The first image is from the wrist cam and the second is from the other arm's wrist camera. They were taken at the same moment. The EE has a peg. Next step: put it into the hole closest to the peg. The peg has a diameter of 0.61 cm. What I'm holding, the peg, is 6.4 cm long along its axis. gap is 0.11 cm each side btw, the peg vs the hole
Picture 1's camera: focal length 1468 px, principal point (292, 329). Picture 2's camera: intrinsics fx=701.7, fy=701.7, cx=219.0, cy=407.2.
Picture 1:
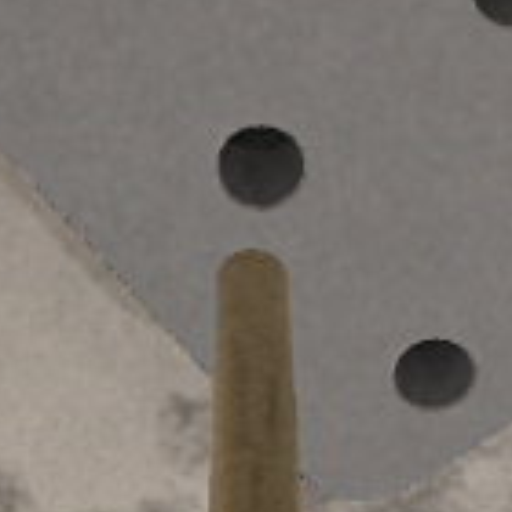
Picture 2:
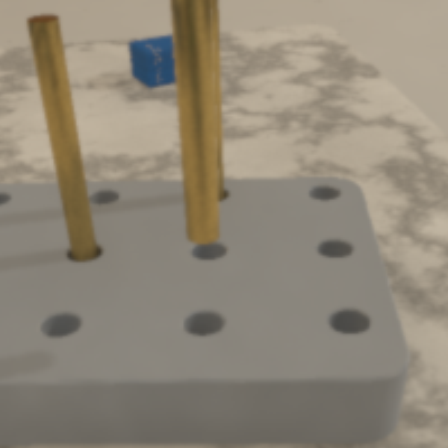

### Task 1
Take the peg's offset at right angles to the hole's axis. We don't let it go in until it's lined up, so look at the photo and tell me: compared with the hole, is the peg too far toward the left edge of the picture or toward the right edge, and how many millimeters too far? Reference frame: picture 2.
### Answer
Toward the right edge, 0.9 mm
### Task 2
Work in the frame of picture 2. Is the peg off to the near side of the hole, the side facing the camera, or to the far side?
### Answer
near
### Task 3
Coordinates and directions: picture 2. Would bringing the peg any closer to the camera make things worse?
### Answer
Yes
